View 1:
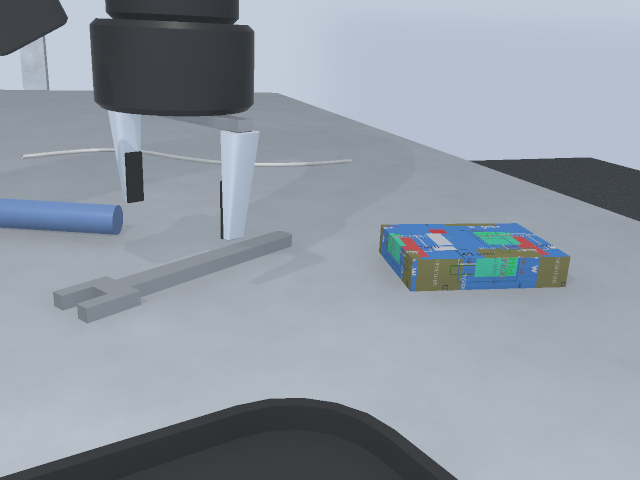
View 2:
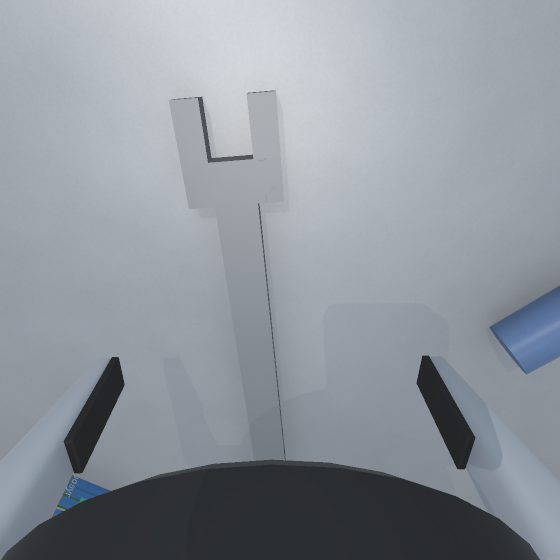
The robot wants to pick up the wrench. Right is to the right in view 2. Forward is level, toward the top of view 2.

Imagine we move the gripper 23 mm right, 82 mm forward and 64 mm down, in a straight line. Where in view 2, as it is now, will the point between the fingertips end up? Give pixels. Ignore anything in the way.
(335, 58)

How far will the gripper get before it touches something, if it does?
About 55 mm

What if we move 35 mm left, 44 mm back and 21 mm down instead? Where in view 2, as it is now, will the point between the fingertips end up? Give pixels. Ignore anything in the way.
(183, 424)
